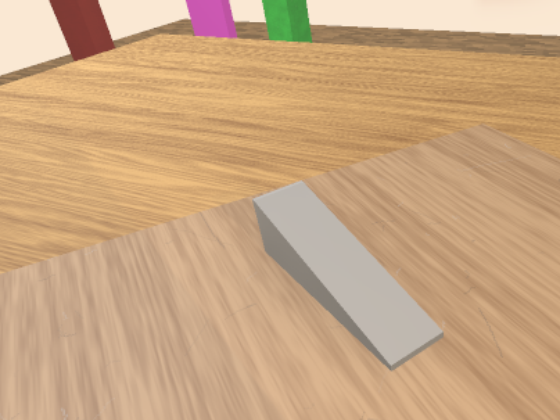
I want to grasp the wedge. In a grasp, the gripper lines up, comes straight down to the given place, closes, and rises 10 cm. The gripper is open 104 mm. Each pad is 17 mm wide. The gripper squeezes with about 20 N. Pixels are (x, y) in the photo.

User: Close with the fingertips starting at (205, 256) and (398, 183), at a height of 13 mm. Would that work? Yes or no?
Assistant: Yes
